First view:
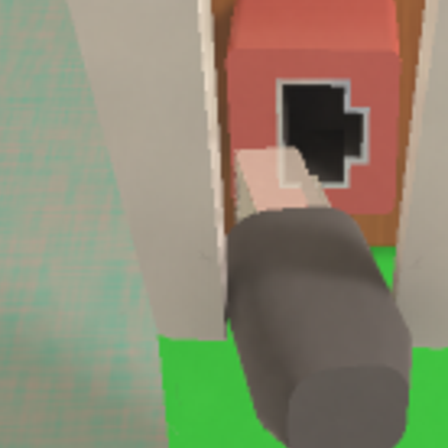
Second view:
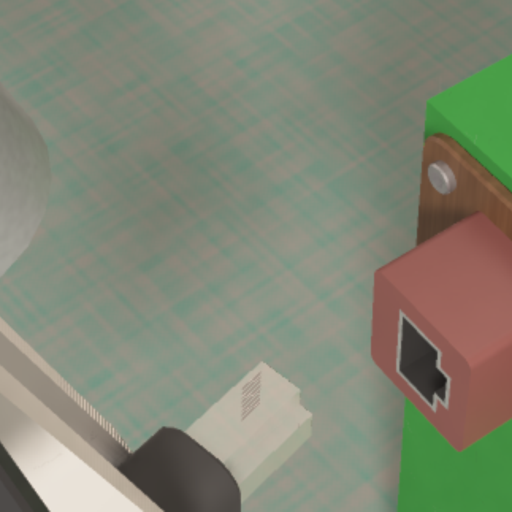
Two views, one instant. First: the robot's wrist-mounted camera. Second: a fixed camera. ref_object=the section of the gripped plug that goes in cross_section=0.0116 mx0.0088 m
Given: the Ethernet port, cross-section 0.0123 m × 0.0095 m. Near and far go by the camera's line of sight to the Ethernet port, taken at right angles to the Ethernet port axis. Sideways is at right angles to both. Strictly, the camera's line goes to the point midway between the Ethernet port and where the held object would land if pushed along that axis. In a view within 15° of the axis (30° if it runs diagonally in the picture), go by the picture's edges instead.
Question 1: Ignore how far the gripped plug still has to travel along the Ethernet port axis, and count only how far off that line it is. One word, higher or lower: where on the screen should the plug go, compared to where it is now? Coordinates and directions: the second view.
lower
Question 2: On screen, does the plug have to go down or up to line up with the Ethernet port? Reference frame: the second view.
Down
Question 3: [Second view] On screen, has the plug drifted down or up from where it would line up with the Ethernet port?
Up
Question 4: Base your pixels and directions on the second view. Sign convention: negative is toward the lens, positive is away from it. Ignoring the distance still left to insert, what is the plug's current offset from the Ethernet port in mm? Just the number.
1.0
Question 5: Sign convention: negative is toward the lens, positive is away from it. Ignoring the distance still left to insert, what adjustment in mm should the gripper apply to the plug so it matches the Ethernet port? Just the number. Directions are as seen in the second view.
-1.0
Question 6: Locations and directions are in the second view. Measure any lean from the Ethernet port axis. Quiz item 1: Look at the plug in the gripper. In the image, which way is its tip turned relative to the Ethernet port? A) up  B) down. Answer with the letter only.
A
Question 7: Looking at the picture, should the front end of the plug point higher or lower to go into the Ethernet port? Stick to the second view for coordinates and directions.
lower
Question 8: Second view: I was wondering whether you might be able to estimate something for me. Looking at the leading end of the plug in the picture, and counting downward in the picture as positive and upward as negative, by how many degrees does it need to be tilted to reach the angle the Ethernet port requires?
+11°
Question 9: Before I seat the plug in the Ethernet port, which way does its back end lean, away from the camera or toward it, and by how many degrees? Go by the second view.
Toward the camera, by 6 degrees.
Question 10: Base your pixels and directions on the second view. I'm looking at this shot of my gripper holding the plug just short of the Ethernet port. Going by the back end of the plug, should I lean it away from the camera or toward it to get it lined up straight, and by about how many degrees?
Away from the camera, 6°
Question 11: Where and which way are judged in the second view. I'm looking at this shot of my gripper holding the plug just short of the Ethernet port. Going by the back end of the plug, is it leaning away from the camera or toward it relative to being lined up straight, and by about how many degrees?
Toward the camera, 6°
